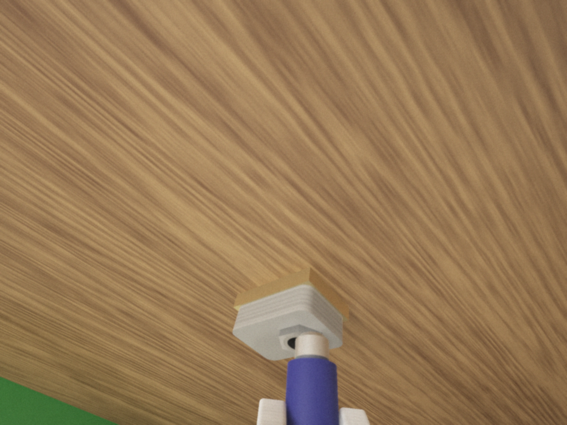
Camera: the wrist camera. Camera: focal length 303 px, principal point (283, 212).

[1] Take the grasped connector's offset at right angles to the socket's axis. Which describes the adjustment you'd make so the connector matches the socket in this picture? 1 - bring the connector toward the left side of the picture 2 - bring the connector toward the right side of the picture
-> 1
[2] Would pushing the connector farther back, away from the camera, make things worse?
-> No
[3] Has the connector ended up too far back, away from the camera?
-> No
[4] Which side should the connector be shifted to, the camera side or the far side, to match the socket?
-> The far side, 30.8 mm.
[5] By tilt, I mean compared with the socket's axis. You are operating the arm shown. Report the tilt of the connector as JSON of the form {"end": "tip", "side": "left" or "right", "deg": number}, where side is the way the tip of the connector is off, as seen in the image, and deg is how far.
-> {"end": "tip", "side": "left", "deg": 4}
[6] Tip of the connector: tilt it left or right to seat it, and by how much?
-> Right by 4°
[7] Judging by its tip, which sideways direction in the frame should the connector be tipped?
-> Right
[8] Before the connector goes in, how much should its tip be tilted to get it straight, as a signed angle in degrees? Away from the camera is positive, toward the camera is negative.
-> +8°
